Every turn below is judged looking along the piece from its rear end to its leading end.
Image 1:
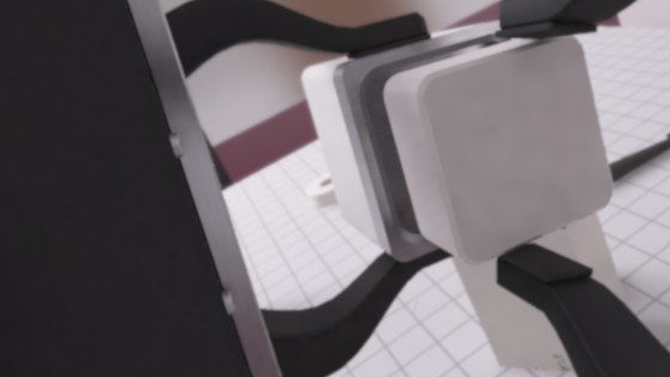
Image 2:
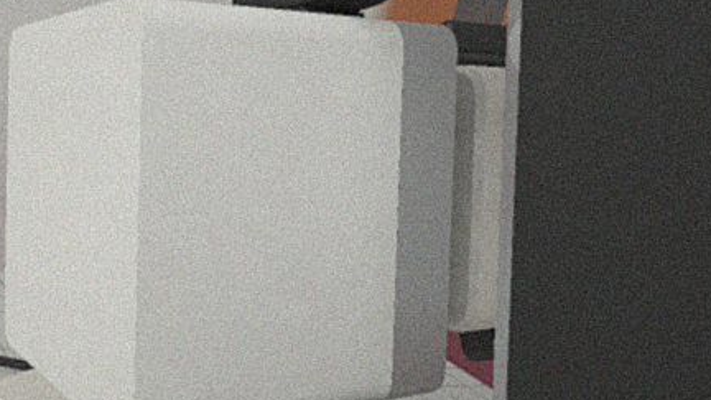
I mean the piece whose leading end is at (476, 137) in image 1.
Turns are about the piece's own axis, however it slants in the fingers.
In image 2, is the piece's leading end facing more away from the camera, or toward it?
Toward

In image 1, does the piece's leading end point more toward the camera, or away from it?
Away

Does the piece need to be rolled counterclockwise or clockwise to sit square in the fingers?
Clockwise
